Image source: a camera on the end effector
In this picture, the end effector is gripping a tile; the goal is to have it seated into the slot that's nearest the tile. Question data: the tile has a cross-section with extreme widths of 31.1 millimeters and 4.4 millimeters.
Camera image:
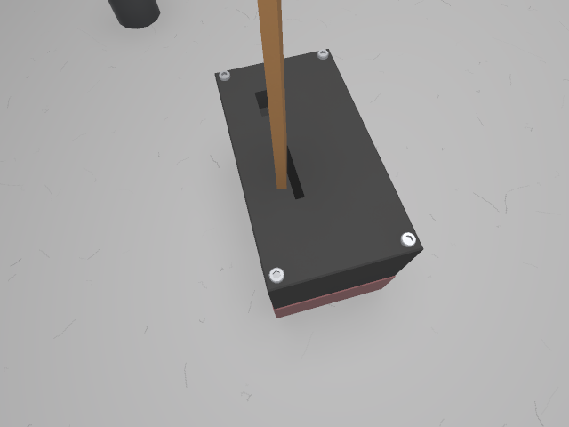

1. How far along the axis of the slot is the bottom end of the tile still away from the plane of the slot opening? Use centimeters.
0.66 cm

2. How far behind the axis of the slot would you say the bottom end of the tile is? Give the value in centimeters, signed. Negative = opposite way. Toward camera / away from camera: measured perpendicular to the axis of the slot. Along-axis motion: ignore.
0.18

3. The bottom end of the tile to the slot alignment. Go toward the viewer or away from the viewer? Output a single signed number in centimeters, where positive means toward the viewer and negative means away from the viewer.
0.18

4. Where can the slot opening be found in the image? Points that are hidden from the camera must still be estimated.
(291, 171)

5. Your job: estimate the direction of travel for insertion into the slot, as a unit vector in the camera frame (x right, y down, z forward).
[0.03, 0.42, 0.91]

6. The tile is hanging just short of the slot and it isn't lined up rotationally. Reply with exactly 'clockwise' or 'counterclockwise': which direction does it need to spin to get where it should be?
counterclockwise

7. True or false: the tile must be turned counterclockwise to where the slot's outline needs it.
True

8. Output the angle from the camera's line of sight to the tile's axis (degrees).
34.2

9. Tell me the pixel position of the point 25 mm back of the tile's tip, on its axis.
(279, 126)

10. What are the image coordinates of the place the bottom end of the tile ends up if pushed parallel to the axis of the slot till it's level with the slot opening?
(282, 168)

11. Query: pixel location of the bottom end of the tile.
(282, 161)

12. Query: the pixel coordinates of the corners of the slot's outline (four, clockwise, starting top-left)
(278, 147), (287, 145), (305, 197), (295, 199)
